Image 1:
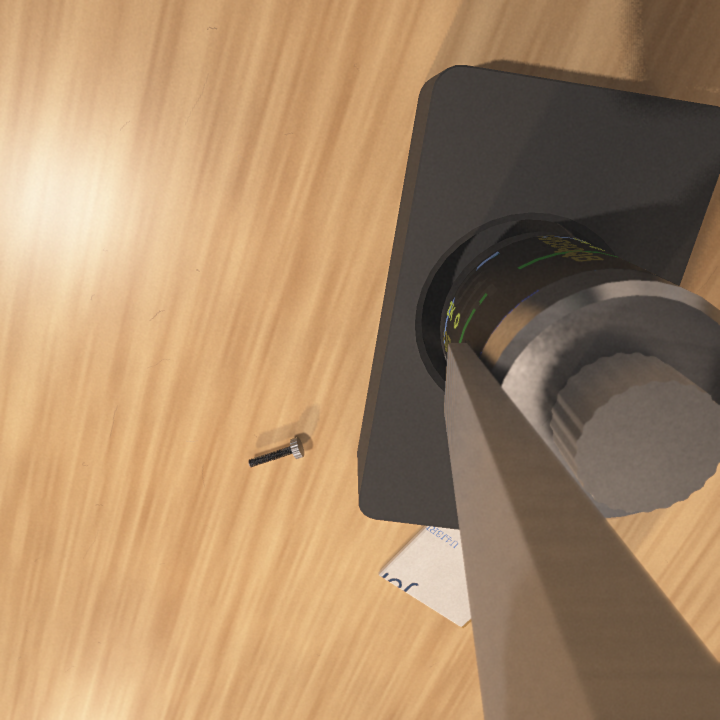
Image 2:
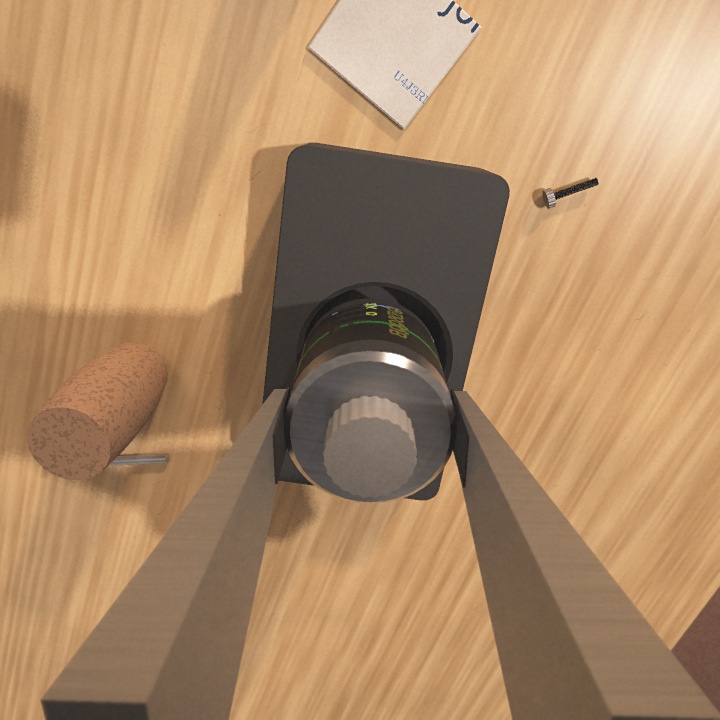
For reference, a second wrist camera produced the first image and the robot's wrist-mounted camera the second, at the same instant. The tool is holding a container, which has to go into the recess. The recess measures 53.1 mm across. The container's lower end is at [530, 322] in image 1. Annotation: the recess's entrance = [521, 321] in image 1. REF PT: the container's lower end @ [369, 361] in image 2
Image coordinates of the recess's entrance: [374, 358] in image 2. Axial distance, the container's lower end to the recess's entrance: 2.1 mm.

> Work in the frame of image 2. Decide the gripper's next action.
Shift the container 1.7 mm right. Then guide it straight in.
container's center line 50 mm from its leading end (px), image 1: [609, 406]
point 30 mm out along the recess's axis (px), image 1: [559, 363]
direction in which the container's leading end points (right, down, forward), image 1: [0.00, -0.36, 0.93]
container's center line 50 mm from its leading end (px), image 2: [369, 428]
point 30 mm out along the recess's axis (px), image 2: [375, 393]
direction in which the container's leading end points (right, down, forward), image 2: [0.03, -0.37, 0.93]
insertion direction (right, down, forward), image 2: [0.03, -0.37, 0.93]
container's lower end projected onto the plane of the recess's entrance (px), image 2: [369, 359]
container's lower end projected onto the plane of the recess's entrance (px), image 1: [528, 319]
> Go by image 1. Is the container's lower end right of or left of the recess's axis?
right
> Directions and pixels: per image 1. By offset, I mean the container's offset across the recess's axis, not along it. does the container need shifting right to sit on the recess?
no
